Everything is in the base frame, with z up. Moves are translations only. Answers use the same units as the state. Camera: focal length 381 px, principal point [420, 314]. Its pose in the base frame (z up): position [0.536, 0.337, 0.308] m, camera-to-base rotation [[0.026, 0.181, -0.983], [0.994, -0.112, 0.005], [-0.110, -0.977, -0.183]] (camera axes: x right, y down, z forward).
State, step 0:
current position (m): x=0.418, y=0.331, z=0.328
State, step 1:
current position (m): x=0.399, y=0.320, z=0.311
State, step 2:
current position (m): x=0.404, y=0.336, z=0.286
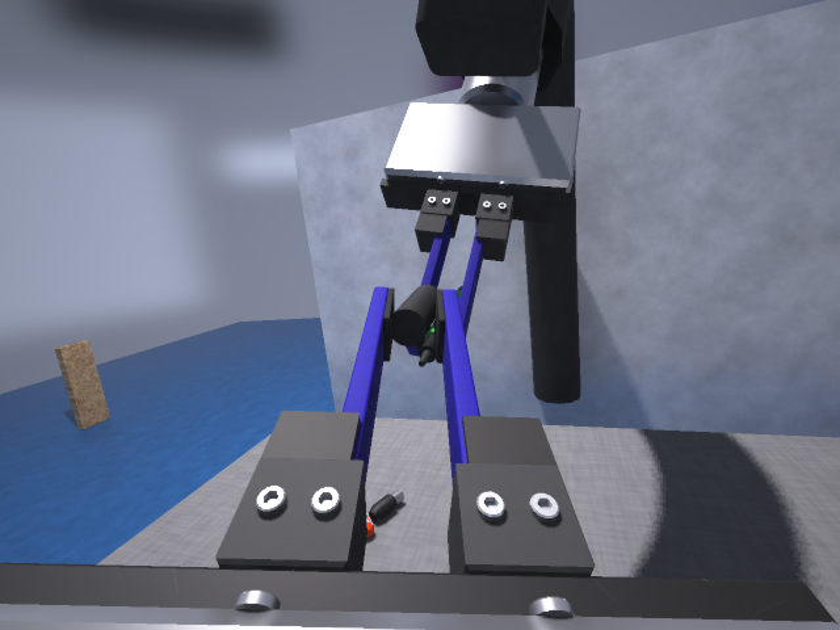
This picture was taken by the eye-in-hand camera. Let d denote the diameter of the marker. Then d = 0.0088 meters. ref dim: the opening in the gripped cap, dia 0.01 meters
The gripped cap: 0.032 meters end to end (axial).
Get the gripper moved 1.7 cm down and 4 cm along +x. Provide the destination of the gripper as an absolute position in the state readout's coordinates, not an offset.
x=0.444, y=0.336, z=0.269
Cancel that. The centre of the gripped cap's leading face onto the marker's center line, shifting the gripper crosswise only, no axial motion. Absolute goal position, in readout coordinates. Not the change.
x=0.399, y=0.331, z=0.259
